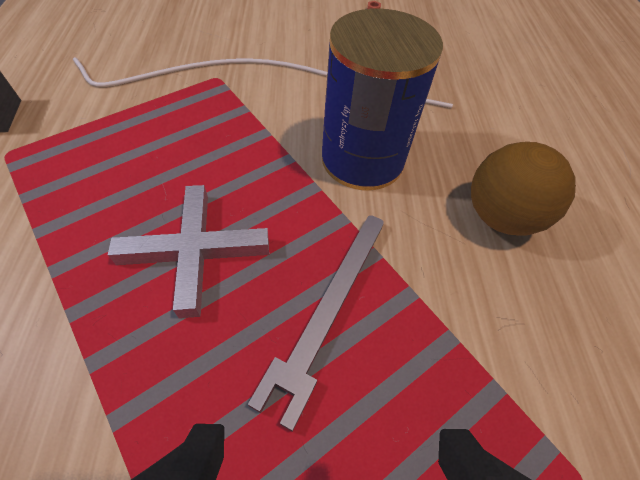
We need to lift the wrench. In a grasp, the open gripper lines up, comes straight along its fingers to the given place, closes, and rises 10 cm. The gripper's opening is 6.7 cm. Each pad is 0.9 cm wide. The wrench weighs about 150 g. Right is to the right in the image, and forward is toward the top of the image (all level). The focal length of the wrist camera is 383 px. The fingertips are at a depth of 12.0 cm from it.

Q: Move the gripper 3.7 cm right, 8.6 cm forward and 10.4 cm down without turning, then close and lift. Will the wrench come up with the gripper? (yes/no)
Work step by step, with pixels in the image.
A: Open fingertips: (323, 311) and (423, 314)
Their height above the table: 0.9 cm
Way in: a finger hits the wrench at (310, 320).
Answer: no
